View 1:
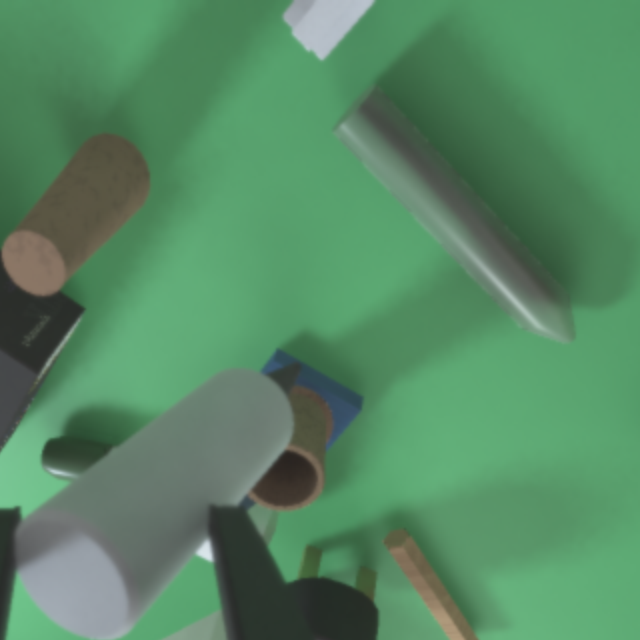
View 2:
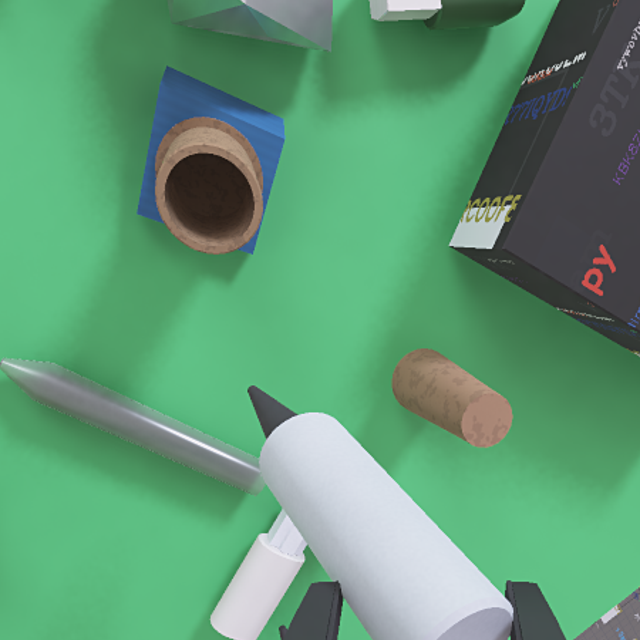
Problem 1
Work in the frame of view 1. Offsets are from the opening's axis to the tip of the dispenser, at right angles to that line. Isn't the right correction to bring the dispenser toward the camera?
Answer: No
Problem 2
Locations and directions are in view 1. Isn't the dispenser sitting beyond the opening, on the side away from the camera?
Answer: No
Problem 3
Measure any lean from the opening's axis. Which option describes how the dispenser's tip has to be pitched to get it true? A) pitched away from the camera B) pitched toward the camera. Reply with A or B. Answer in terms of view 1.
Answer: B
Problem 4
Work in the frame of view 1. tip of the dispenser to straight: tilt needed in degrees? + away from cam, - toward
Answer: -4°
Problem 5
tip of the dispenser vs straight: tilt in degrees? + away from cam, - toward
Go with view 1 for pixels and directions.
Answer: +4°
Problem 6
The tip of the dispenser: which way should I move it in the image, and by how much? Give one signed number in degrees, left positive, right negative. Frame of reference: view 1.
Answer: 17°
